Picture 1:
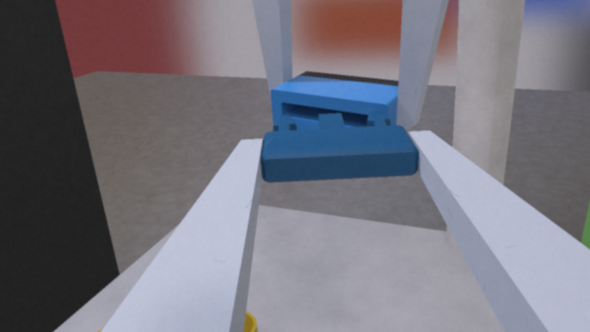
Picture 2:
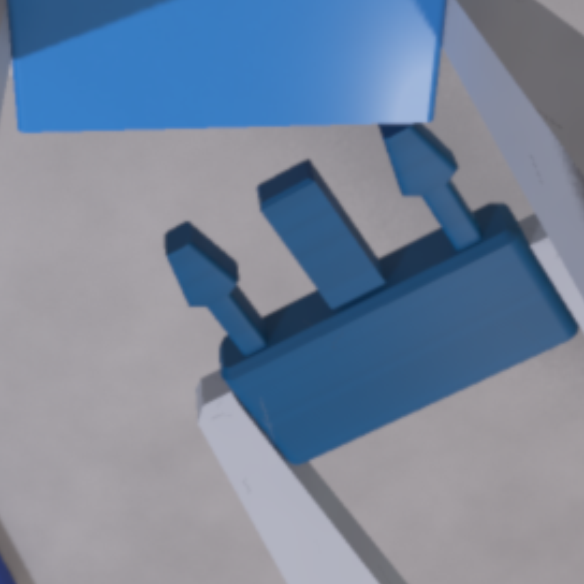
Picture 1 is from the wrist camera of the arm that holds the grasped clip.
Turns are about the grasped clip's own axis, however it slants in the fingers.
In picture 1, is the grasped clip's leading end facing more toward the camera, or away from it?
away
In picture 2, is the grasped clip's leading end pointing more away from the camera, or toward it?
toward
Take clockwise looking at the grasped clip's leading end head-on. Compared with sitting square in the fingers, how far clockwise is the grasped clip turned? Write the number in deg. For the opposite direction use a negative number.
0
